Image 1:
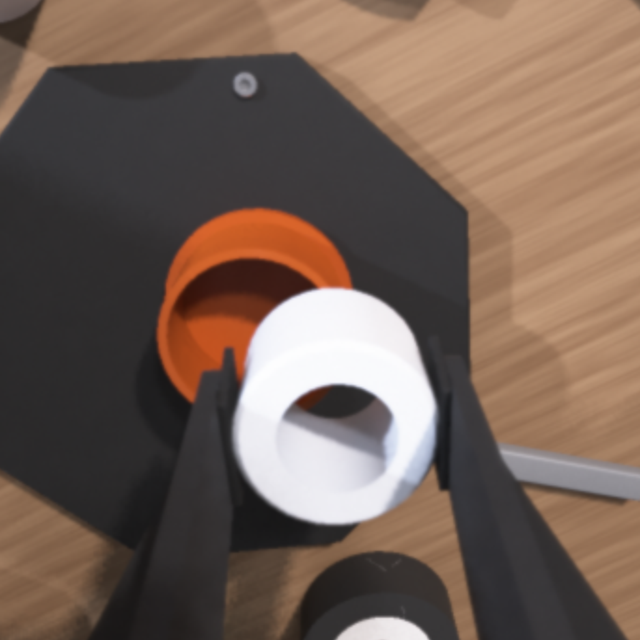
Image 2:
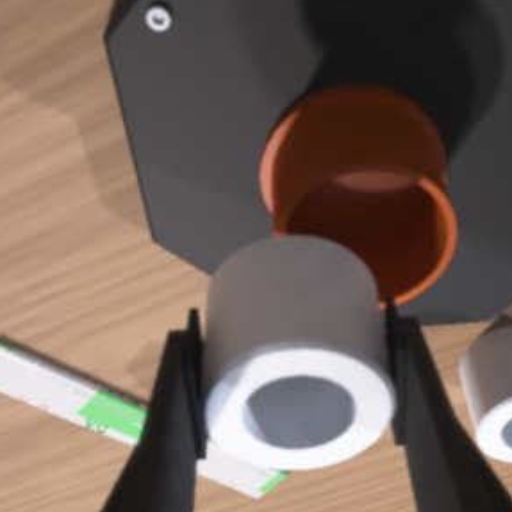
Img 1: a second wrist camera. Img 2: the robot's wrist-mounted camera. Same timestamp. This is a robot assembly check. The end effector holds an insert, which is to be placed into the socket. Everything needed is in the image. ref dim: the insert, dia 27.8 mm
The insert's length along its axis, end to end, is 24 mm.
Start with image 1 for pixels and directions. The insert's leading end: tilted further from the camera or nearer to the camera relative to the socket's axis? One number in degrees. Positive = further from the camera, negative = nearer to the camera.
0

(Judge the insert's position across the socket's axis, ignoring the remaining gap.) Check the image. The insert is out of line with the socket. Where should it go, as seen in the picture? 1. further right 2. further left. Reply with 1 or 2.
2

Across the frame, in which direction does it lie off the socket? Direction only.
right

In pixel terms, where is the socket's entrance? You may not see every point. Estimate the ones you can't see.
(253, 340)

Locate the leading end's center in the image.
(333, 372)

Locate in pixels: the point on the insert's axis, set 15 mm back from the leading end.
(336, 412)

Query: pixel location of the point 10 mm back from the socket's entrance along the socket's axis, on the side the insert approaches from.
(249, 361)

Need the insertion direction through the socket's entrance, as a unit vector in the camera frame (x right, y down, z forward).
[-0.09, -0.39, 0.92]

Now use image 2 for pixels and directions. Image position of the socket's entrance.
(365, 243)

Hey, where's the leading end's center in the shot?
(292, 303)

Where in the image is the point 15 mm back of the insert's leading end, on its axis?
(296, 370)

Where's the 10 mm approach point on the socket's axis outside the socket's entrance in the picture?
(371, 279)

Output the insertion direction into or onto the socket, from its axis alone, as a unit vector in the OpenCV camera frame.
[-0.09, -0.70, 0.71]

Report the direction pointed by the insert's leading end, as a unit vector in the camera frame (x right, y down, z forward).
[-0.09, -0.70, 0.71]

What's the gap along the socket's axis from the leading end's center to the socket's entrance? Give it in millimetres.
15 mm

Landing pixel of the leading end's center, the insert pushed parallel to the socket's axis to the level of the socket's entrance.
(289, 245)

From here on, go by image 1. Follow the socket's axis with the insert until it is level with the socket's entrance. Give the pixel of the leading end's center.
(331, 338)
